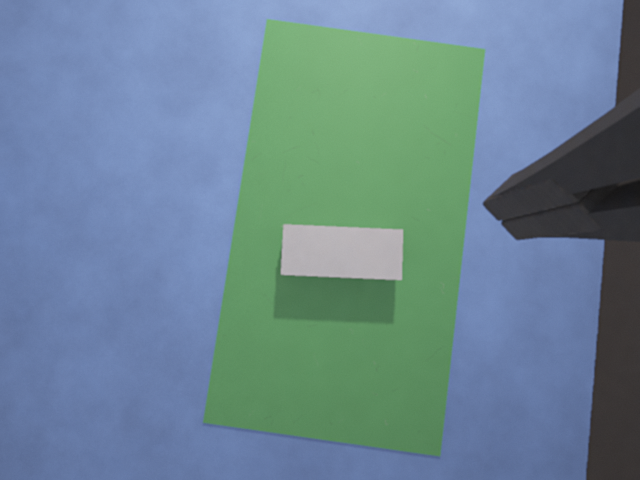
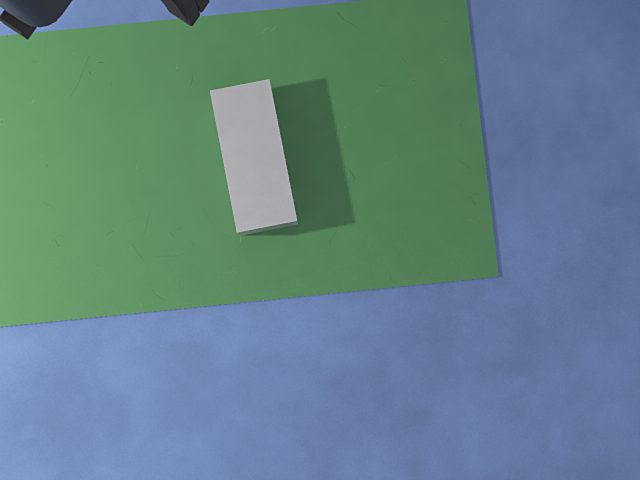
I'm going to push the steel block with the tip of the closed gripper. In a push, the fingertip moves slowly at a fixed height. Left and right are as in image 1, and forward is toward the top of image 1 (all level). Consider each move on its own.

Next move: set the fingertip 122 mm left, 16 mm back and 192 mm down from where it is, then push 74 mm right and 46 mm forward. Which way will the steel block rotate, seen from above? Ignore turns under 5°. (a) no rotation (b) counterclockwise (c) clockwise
c

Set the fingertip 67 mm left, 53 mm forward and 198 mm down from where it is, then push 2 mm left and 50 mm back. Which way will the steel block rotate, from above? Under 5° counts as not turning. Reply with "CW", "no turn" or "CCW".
CCW

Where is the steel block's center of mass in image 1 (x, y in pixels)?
(341, 252)

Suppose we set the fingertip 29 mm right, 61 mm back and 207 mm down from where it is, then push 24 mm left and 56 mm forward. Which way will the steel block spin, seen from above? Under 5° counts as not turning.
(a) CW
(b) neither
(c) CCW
c

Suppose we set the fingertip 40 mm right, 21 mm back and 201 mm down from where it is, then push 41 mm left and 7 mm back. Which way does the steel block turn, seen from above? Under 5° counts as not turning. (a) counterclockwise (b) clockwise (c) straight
b

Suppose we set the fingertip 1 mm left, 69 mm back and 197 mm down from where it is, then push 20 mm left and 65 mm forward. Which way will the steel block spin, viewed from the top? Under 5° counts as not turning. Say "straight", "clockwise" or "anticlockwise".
anticlockwise

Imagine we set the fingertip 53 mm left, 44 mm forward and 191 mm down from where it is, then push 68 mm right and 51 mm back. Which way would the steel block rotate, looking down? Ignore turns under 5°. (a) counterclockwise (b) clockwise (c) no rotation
b

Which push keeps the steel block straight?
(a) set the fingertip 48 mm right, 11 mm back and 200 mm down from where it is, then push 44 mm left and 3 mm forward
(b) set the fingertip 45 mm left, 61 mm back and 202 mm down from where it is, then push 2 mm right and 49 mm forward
(a)

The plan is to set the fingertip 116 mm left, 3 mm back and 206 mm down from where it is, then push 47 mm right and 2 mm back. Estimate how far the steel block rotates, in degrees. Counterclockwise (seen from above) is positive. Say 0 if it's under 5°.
0

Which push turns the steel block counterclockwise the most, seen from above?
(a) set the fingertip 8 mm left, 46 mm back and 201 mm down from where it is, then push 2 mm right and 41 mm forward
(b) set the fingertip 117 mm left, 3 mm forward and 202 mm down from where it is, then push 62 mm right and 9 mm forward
(a)

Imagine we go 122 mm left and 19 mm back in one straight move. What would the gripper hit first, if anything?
Nothing

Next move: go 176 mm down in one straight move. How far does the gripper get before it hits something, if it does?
All the way
